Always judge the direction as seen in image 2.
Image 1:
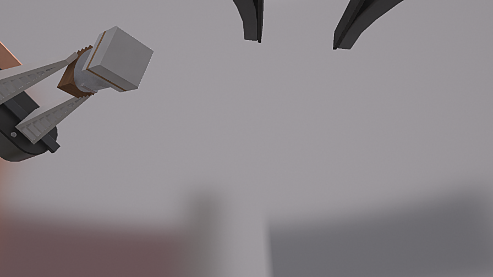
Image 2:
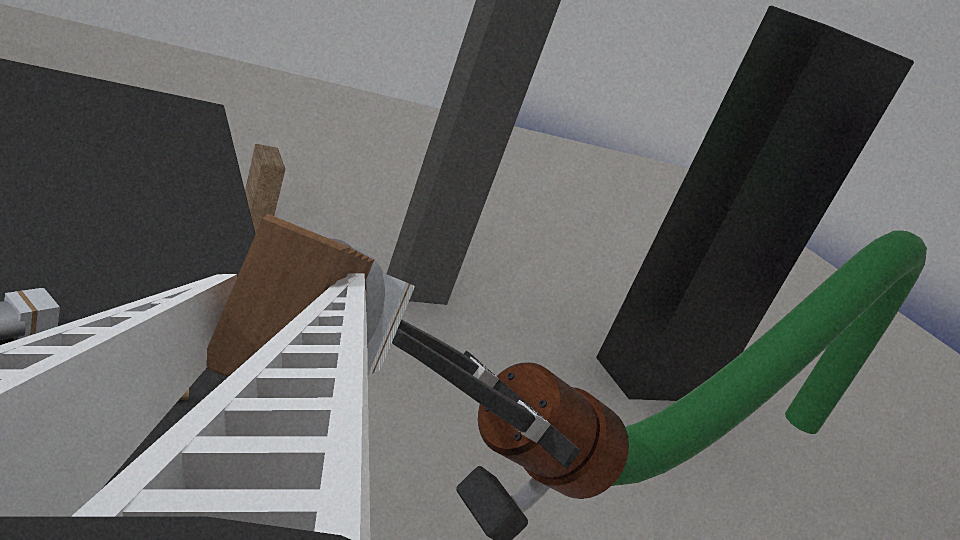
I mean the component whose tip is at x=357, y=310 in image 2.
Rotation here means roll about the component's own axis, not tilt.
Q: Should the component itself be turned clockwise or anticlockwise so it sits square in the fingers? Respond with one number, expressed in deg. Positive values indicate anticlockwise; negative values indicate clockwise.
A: 22
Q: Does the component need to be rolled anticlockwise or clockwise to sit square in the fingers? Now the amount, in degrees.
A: 22° anticlockwise
